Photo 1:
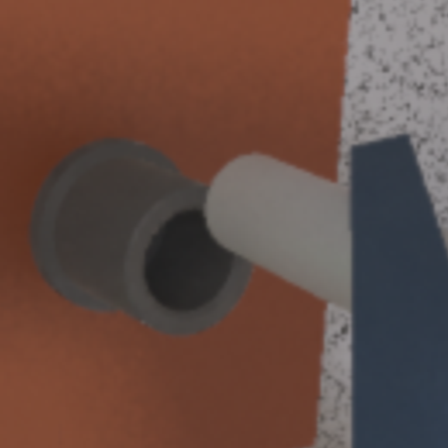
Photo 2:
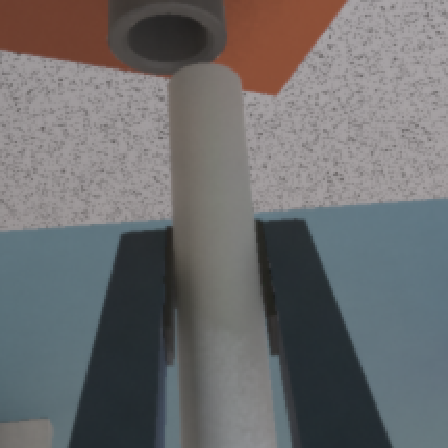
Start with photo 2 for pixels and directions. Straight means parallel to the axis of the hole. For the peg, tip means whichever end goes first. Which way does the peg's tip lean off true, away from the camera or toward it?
Away
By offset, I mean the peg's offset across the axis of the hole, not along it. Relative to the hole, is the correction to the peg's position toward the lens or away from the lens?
Toward the lens
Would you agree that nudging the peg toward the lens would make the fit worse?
No
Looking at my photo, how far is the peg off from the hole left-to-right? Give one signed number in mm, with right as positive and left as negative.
+5.3 mm
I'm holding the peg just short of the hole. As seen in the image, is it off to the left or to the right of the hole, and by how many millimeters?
To the right, 5.3 mm
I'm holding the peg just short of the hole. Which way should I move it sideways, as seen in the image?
Left.
